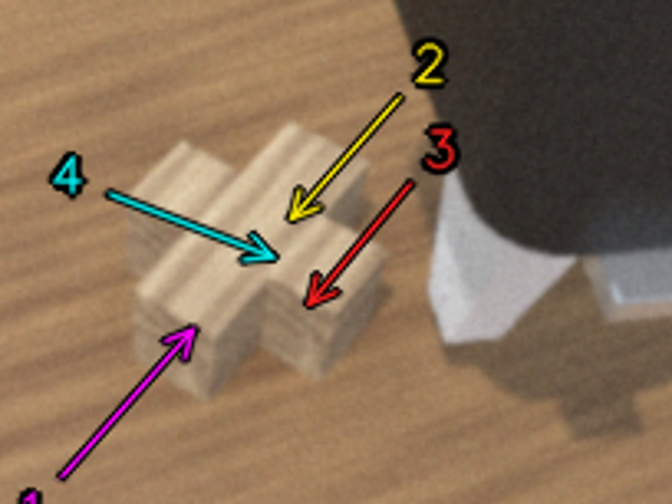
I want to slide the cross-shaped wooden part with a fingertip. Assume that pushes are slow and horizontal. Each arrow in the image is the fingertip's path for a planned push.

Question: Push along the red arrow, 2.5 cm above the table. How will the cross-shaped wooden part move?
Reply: It slides, and turns clockwise by about 30° (seen from above).
